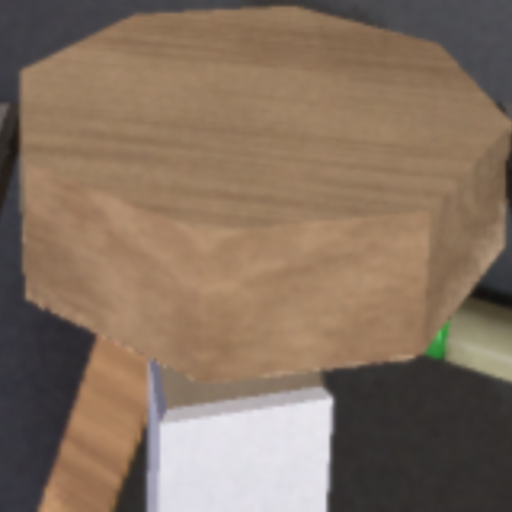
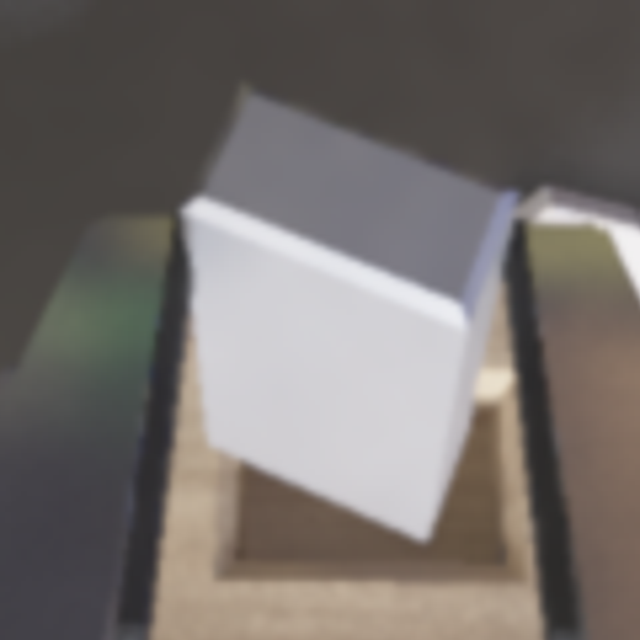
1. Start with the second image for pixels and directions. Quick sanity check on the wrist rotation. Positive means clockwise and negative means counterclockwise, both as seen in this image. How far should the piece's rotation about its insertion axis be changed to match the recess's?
-22°
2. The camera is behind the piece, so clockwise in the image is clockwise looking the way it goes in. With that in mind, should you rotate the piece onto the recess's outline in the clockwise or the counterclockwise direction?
Rotate it in the counterclockwise direction.
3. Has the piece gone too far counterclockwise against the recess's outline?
No
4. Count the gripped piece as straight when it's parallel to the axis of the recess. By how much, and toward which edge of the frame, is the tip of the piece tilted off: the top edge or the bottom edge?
7° toward the bottom edge
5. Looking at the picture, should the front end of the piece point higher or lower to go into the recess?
higher
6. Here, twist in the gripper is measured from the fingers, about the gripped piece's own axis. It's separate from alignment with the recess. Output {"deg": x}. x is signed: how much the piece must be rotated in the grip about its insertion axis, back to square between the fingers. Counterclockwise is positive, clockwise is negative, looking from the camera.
{"deg": 22}
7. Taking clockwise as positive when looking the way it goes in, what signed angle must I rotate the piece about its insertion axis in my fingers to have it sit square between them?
-22°
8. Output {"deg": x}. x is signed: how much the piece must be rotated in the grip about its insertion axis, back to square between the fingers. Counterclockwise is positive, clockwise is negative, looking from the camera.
{"deg": 22}
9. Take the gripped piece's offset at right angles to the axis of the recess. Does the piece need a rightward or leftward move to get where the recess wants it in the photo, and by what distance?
Rightward, 3.0 mm
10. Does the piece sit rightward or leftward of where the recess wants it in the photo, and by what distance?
Leftward, 3.0 mm
